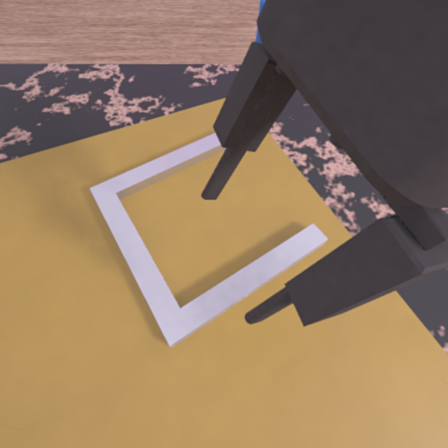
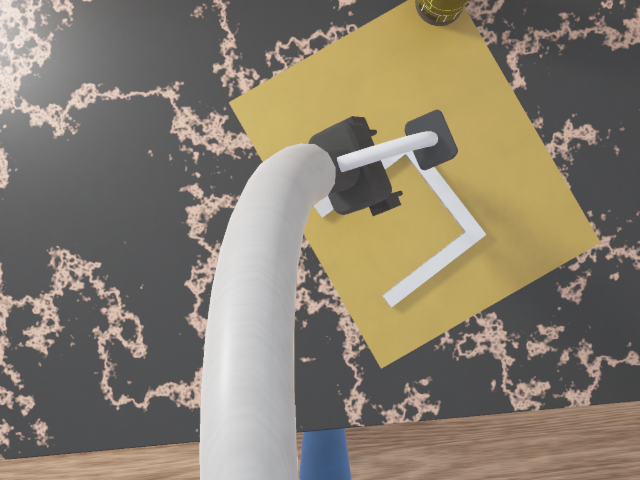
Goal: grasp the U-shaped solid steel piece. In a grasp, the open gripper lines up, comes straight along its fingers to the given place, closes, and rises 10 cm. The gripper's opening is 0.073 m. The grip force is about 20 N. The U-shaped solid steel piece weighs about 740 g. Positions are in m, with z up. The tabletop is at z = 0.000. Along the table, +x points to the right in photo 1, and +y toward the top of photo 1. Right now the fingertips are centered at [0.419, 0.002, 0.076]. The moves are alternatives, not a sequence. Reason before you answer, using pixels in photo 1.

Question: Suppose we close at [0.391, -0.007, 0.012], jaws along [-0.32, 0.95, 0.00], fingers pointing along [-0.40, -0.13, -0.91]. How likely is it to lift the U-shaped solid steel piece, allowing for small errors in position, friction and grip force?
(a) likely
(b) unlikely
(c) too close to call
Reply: Open fingertips: [178, 253] and [202, 343]
Their height above the table: 0.012 m
Way in: clear.
The fingers overlap it by 0.002 m from their tips.
They meet a corner or a slope.
That's too steep for friction to hold.
Answer: b

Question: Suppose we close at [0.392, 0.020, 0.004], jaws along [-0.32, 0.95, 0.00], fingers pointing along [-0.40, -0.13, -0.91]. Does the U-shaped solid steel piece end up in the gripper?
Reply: Open fingertips: [183, 229] and [206, 306]
Their height above the table: 0.004 m
Way in: a finger hits the U-shaped solid steel piece at [216, 304].
Answer: No.
